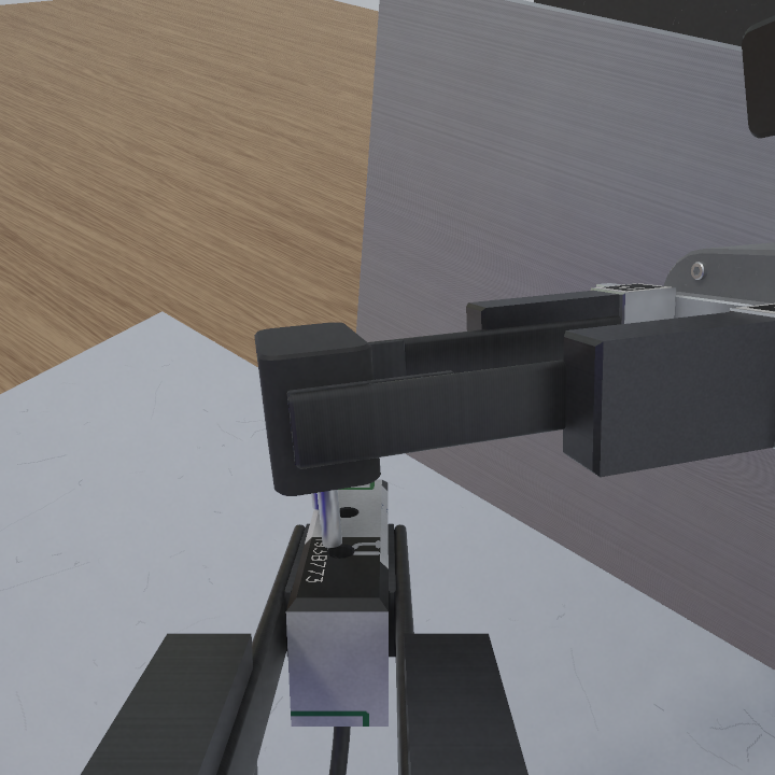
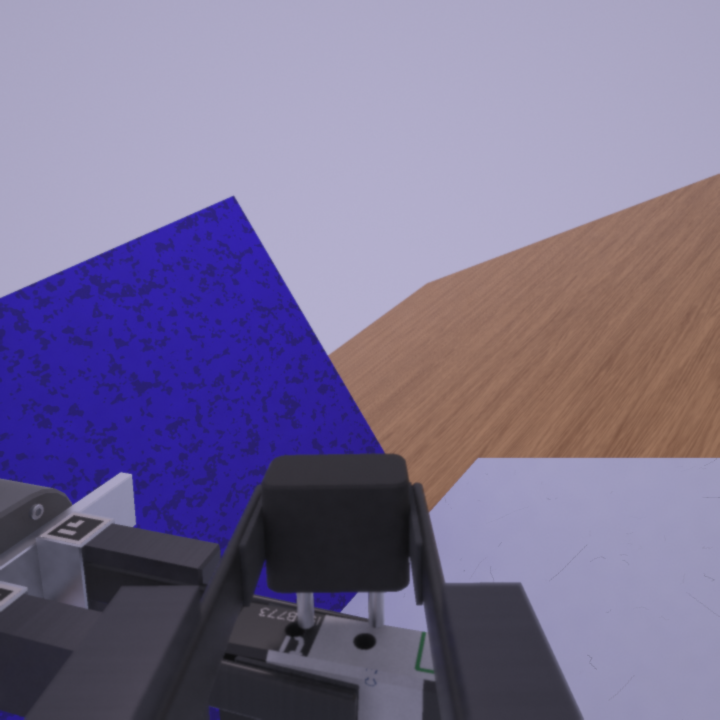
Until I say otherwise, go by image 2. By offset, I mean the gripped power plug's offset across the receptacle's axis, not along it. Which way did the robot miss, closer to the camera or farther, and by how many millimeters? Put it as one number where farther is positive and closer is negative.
+3.3 mm
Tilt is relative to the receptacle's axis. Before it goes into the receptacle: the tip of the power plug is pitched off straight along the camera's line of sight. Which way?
Toward the lens
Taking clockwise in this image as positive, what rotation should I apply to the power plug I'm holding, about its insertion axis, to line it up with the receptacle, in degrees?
+14°
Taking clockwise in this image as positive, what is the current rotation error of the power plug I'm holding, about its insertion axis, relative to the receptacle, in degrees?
-14°
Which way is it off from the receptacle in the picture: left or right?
Right
